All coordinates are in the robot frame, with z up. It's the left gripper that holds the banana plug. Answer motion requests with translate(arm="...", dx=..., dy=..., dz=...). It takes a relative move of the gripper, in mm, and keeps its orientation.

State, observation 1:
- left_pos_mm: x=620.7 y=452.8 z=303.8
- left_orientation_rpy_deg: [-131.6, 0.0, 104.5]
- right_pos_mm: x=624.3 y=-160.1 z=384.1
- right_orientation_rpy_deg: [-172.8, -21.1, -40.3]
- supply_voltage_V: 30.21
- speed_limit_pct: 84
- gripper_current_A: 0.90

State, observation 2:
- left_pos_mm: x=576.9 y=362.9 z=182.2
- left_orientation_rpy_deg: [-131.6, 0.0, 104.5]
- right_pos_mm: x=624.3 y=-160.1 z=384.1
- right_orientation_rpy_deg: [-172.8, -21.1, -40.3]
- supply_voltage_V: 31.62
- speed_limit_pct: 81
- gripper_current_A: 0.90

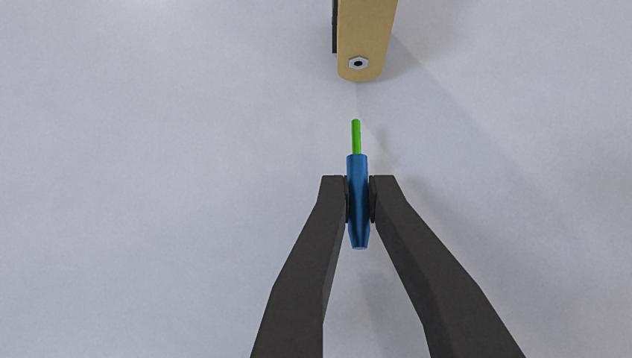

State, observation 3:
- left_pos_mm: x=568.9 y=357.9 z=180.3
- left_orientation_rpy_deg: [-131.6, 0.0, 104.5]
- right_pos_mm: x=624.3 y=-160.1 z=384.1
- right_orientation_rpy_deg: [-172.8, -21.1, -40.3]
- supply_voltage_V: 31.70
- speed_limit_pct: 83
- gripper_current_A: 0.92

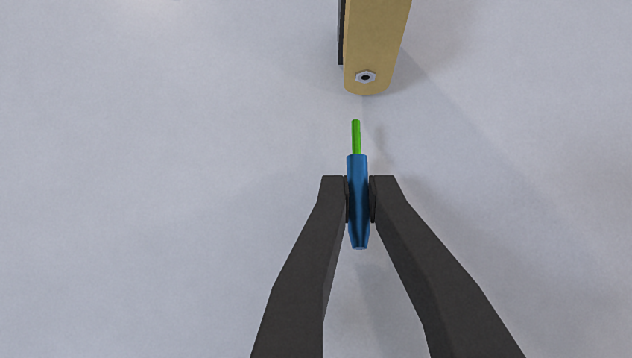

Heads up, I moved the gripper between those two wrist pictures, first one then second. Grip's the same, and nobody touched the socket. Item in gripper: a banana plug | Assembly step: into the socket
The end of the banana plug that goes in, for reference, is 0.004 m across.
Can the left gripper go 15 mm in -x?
translate(arm="left", dx=-15.0, dy=0.0, dz=0.0)
